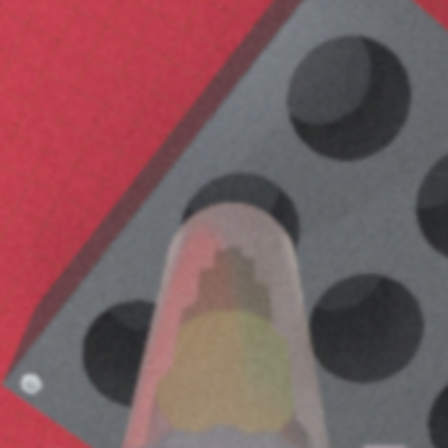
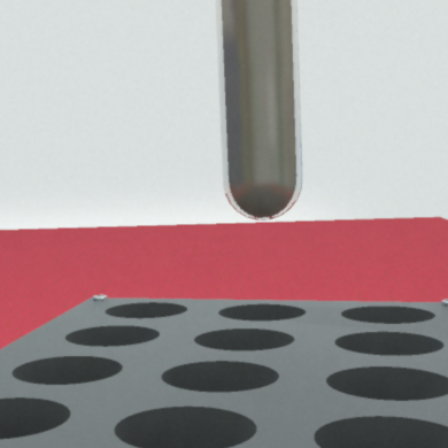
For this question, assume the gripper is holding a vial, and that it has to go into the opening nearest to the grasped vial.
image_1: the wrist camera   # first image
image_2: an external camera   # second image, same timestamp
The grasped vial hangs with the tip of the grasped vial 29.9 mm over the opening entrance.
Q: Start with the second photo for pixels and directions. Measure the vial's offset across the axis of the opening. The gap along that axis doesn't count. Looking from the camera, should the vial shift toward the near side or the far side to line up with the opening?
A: Near side
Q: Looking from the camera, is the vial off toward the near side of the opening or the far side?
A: Far side
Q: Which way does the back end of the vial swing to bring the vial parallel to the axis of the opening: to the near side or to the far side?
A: Near side
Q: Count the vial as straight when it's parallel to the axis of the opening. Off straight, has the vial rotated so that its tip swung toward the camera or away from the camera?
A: Toward the camera
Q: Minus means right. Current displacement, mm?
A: -1.1 mm
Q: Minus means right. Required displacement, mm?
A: 1.1 mm
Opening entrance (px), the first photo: (240, 232)
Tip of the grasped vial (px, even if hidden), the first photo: (231, 251)
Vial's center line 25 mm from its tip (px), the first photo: (230, 285)
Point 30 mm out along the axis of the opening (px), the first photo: (246, 265)
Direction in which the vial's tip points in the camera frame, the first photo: [0.04, -0.33, 0.94]
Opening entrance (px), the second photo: (261, 312)
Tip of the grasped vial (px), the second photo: (263, 219)
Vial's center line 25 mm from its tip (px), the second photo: (261, 142)
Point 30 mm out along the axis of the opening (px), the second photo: (260, 221)
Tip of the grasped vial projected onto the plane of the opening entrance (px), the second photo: (264, 309)
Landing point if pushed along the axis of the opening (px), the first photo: (227, 219)
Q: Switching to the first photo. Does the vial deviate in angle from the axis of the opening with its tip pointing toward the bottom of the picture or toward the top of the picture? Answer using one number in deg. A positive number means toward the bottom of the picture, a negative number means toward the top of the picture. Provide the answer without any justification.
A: 0
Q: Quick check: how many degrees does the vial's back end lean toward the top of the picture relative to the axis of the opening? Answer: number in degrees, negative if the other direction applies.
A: 0
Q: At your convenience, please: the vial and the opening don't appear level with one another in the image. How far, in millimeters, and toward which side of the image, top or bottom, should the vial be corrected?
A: Toward the bottom, 3.1 mm
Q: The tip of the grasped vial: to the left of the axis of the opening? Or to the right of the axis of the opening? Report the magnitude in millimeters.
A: Left, 3.1 mm
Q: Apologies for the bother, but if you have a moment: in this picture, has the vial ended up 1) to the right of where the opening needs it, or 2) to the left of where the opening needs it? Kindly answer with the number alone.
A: 2
